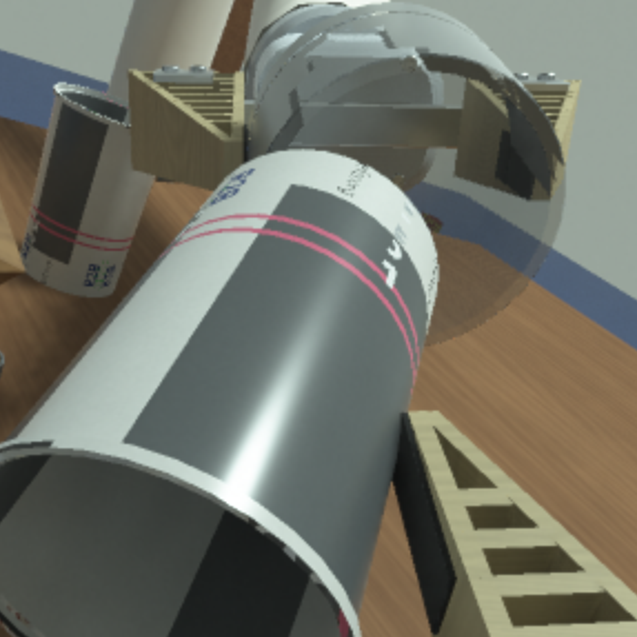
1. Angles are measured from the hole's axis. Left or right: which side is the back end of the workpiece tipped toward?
Left
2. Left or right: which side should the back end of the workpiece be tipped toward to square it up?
Right
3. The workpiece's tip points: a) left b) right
b
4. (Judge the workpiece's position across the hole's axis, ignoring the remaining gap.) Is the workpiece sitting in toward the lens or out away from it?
in
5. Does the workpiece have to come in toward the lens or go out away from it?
out
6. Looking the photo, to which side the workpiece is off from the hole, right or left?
Left
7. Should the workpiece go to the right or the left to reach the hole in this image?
The right
